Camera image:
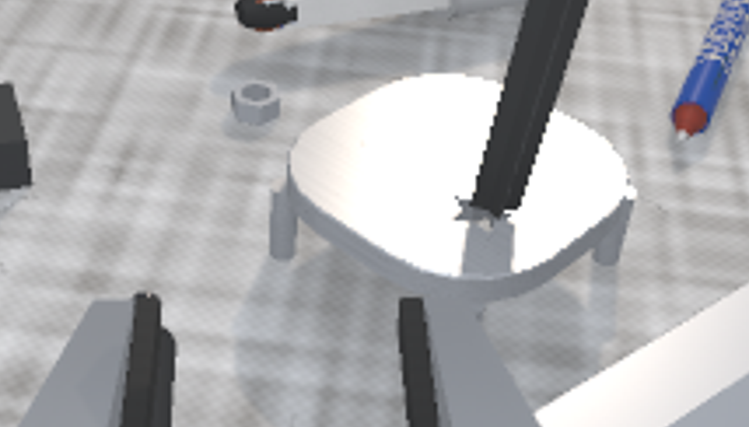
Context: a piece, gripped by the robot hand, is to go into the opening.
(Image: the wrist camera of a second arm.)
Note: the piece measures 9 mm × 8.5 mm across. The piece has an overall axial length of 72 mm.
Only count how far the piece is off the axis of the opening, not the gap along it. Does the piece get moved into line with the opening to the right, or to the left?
left
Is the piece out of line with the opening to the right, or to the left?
right
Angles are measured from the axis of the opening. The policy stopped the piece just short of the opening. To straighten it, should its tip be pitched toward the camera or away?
Its tip should be pitched toward the camera.
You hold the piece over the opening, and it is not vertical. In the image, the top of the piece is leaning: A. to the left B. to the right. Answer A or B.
B
